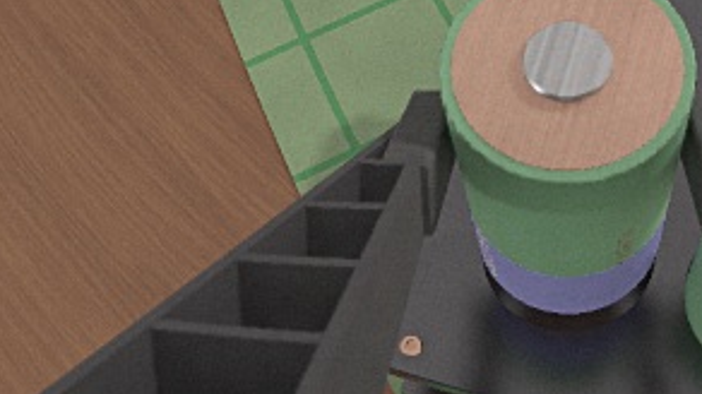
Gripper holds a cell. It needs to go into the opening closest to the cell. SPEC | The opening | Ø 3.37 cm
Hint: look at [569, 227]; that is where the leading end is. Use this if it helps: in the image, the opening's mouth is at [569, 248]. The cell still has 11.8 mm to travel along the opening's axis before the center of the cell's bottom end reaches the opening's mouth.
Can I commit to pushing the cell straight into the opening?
Yes. It's lined up and straight, so guide it straight in.
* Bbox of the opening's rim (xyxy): [482, 169, 655, 330]
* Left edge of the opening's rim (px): [481, 247]
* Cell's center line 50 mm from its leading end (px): [567, 102]
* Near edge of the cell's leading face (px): [568, 313]
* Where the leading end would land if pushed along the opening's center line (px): [569, 248]
